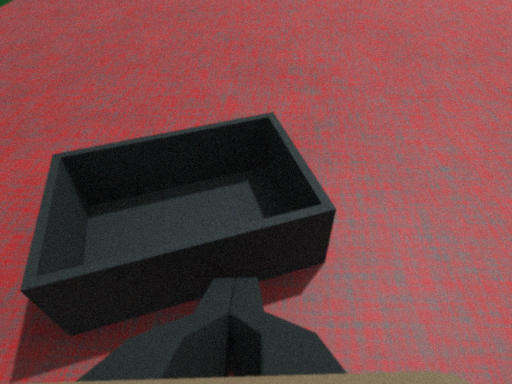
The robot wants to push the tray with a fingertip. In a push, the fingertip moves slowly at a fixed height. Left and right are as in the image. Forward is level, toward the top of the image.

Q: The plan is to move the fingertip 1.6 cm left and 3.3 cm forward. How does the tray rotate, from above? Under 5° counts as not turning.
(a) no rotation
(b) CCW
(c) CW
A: a
